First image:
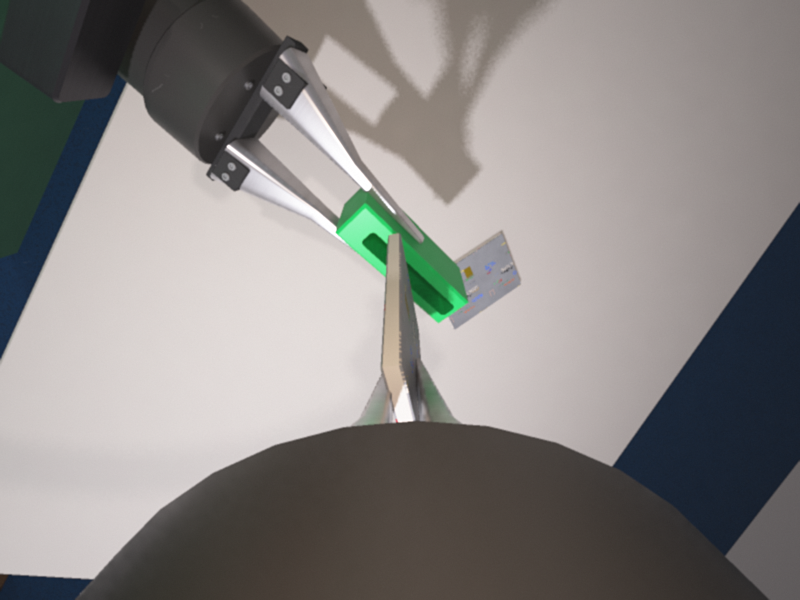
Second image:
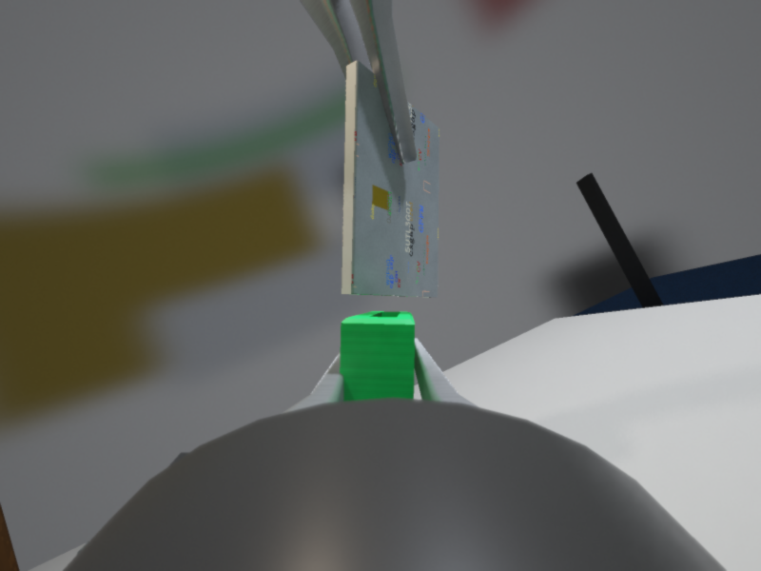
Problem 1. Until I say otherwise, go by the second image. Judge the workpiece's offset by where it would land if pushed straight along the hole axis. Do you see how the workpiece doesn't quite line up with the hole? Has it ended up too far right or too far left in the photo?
It's ended up too far right.
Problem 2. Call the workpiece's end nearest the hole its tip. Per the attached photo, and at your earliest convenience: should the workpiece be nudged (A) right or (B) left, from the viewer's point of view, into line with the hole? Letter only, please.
B
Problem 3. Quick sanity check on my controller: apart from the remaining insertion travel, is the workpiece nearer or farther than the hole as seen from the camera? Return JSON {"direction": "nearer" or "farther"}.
{"direction": "nearer"}
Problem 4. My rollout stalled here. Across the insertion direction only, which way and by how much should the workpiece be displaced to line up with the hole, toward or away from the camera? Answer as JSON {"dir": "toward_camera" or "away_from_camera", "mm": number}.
{"dir": "away_from_camera", "mm": 1.3}
